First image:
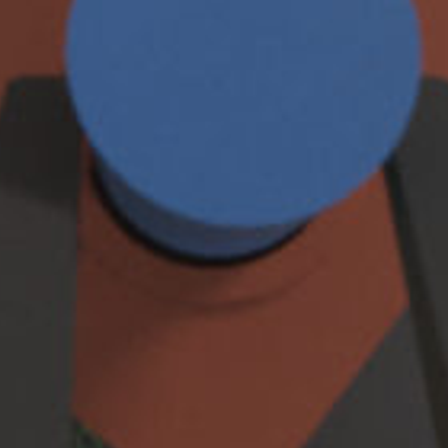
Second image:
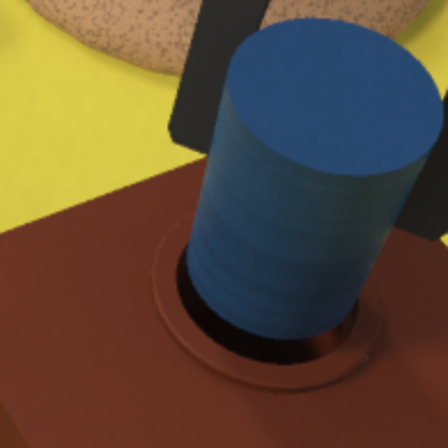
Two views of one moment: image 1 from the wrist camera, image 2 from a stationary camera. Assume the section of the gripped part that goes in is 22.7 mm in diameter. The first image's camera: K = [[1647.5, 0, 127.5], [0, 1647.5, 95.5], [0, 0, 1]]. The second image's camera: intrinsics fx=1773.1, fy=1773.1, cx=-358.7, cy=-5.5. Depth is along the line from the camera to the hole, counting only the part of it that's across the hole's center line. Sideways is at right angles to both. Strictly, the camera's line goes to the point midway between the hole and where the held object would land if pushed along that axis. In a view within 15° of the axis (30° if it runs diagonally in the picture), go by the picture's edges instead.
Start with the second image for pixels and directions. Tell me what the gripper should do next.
It's lined up and straight, so slide it straight in.
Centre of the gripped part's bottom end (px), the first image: (216, 135)
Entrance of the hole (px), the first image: (211, 142)
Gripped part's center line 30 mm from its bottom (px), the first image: (238, 66)
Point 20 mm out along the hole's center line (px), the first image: (223, 101)
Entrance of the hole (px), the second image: (266, 288)
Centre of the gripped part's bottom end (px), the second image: (271, 268)
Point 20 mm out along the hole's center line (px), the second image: (298, 198)
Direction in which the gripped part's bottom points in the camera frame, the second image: [0.05, 0.69, 0.72]
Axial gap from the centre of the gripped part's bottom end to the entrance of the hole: 4 mm
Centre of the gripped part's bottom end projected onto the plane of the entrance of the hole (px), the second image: (264, 287)
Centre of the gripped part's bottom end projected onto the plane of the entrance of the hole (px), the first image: (213, 143)
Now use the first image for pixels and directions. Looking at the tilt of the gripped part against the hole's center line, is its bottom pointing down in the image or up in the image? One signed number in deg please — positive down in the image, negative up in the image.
0
